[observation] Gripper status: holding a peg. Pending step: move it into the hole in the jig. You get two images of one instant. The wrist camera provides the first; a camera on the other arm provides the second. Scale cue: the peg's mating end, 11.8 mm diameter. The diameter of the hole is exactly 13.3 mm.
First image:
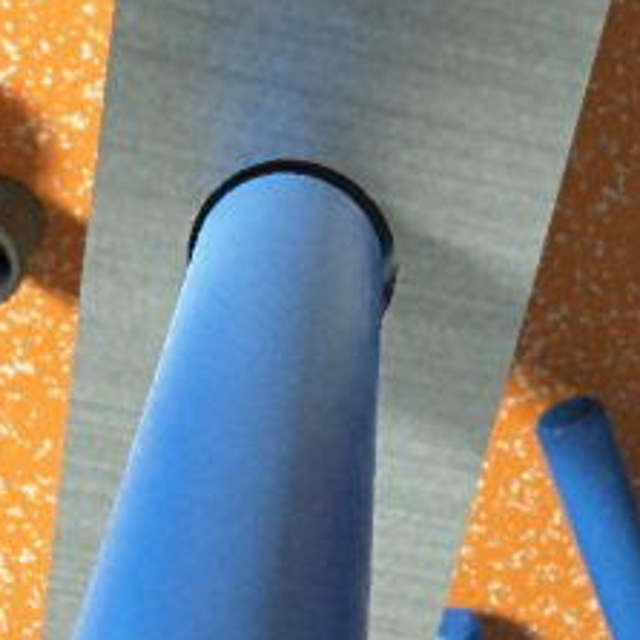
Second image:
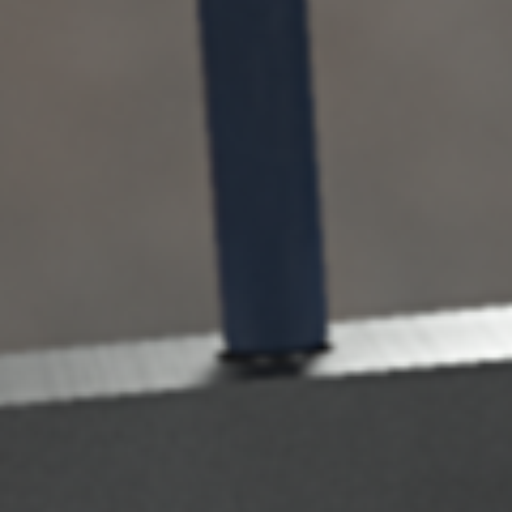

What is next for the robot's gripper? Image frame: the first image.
It's lined up and straight, so slide it straight in.
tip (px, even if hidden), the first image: (290, 262)
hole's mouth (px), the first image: (292, 265)
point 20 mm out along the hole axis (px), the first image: (269, 394)
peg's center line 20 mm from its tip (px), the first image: (268, 389)
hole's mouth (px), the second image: (274, 351)
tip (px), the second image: (276, 349)
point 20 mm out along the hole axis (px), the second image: (261, 165)
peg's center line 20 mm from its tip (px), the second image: (263, 163)
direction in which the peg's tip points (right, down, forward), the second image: [0.07, 0.95, 0.31]
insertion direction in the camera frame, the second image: [0.07, 0.95, 0.31]
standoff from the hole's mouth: 0.2 mm
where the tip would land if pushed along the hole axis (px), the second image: (276, 350)
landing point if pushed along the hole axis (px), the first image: (290, 261)
